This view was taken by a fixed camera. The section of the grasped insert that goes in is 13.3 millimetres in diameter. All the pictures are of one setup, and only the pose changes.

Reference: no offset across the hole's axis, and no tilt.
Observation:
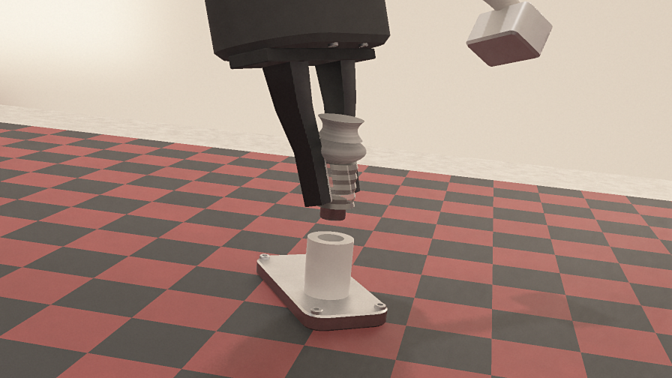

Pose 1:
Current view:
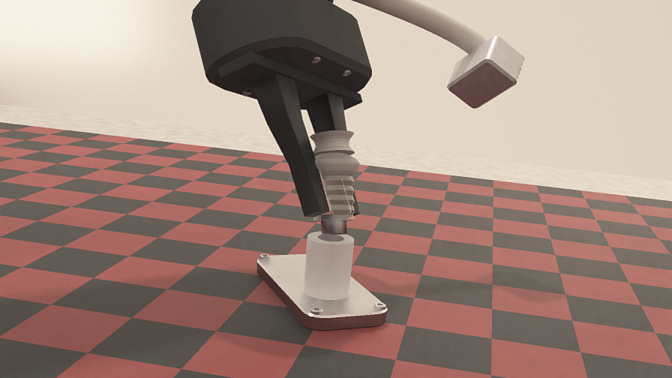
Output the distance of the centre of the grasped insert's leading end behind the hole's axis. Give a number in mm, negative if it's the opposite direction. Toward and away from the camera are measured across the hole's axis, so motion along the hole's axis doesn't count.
-0.8

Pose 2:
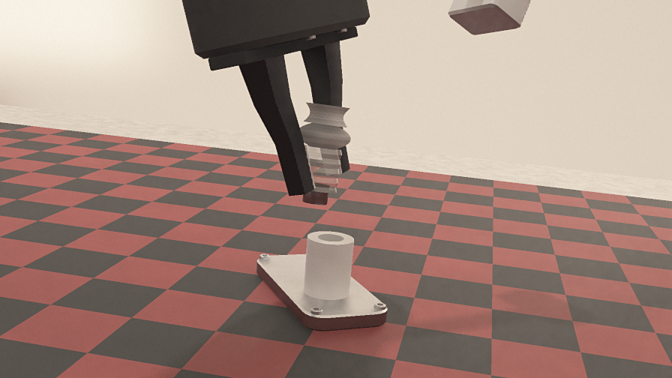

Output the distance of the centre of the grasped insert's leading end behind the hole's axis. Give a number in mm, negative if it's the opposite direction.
11.1
